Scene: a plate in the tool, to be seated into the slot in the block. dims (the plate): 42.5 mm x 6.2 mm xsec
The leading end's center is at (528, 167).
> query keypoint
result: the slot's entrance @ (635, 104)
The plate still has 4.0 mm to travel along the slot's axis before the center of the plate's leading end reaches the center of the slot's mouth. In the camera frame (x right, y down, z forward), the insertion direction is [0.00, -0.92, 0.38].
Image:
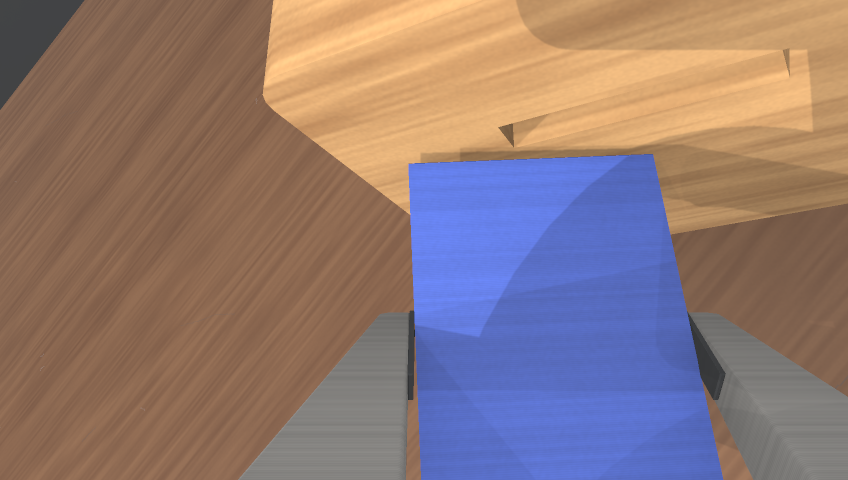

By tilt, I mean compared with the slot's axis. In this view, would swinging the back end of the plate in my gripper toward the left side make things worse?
No
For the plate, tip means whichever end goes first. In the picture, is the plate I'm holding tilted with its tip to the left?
Yes
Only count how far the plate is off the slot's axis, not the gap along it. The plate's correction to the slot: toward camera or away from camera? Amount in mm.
Toward camera, 9 mm.
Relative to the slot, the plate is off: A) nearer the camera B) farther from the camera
B
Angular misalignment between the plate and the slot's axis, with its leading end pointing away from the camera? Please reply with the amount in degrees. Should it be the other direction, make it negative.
+1
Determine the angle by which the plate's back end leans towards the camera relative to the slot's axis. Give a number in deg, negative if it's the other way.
+1
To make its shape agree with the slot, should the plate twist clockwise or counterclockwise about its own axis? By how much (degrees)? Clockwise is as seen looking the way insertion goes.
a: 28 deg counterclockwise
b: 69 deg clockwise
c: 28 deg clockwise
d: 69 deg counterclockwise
a
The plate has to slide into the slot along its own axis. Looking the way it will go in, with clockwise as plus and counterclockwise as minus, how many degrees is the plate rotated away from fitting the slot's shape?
+28°
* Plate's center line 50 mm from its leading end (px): (565, 463)
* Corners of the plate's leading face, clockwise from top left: (408, 162), (652, 153), (641, 171), (409, 180)
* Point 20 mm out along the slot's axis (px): (651, 217)
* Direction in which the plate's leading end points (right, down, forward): [-0.04, -0.91, 0.40]
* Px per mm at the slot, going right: 6.6
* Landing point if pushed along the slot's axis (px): (526, 147)
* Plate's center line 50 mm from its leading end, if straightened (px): (548, 464)
